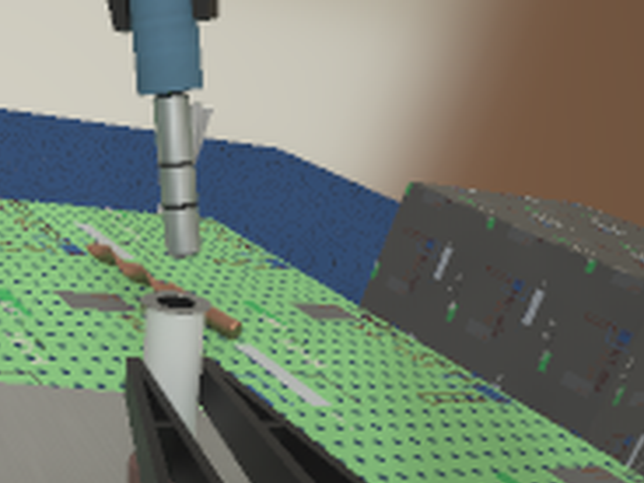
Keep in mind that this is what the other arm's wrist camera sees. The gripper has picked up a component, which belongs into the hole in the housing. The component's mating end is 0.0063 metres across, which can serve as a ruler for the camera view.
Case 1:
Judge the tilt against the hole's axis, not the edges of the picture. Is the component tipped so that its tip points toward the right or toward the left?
Its tip points toward the right.
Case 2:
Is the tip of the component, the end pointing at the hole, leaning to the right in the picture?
Yes
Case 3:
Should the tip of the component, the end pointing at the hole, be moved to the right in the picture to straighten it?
No
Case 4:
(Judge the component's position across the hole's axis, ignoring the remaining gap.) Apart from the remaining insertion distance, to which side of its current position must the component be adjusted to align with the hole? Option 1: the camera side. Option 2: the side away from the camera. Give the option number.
1
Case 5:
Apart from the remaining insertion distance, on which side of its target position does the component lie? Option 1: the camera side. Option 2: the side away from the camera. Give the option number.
2
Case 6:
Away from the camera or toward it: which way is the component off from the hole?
away
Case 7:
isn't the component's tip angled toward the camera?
yes
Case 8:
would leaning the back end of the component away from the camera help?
no
